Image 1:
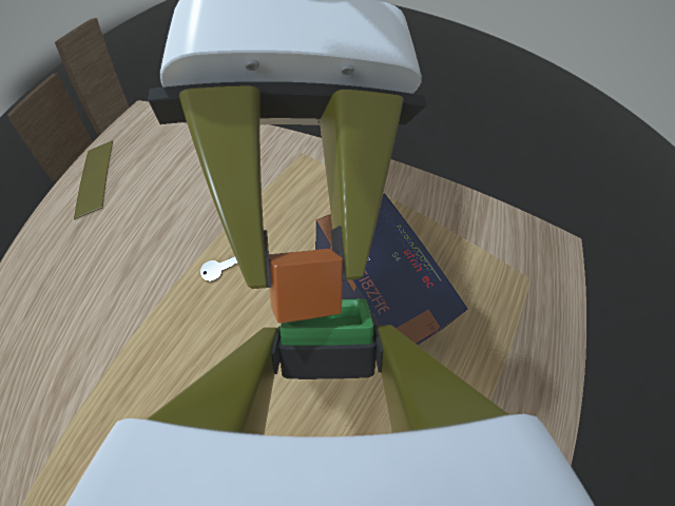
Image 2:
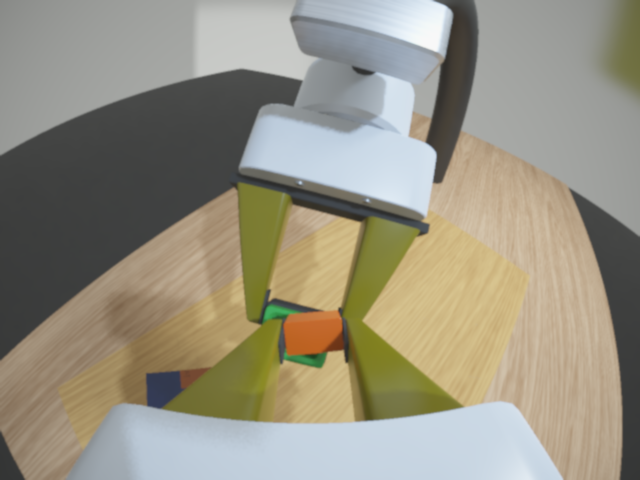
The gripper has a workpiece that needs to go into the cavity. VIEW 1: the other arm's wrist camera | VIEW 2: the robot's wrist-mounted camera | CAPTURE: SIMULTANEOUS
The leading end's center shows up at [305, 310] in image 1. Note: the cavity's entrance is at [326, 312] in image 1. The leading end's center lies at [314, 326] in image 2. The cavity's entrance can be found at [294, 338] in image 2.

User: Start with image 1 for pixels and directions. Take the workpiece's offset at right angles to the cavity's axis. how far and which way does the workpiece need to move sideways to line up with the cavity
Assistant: 8 mm right
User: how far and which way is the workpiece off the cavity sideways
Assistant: 8 mm left
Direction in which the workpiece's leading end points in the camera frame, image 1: [-0.01, 0.96, 0.28]
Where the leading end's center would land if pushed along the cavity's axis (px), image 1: [306, 324]
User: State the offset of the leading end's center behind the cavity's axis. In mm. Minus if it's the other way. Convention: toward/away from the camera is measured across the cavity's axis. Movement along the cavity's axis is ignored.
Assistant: -10
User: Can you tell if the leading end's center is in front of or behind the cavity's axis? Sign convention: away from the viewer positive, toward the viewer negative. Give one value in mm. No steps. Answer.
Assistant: -10
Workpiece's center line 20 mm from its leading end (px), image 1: [304, 258]
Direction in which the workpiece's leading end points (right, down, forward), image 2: [0.00, 0.07, 1.00]
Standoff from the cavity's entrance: 6 mm
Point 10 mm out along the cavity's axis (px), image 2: [293, 344]
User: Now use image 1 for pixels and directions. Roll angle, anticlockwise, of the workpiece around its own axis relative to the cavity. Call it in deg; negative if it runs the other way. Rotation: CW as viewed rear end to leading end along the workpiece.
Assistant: 19.9
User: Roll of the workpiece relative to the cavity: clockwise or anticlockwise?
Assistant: Anticlockwise
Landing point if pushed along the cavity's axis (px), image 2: [314, 323]
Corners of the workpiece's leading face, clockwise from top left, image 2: [288, 314], [337, 309], [340, 338], [291, 342]
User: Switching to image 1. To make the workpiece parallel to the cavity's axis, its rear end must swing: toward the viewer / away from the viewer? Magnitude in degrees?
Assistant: 0.0°
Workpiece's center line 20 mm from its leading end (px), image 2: [313, 336]
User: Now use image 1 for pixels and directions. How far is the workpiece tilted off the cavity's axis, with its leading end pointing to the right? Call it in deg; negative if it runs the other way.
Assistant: -1.3
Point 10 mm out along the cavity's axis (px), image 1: [326, 290]
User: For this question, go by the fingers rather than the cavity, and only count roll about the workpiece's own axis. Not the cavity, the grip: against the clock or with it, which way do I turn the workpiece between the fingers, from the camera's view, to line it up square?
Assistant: with
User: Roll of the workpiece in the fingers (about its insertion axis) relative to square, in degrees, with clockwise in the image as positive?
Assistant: -4.4°
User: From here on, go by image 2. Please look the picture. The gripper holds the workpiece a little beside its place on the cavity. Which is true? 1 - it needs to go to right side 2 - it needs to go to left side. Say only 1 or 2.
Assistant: 2
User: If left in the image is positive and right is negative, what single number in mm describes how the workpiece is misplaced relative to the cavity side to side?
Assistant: -10 mm
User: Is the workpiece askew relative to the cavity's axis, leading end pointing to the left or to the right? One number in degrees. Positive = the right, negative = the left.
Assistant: 1.3
